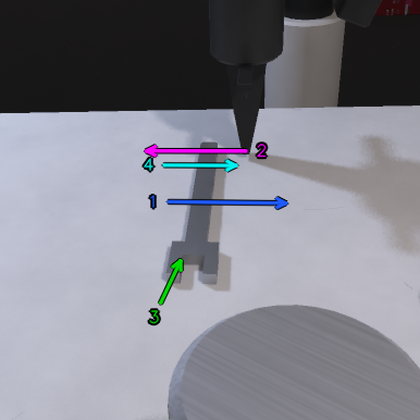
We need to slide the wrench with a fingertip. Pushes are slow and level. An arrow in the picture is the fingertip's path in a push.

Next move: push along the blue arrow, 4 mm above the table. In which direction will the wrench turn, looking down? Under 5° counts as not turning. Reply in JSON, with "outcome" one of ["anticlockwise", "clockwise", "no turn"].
{"outcome": "clockwise"}
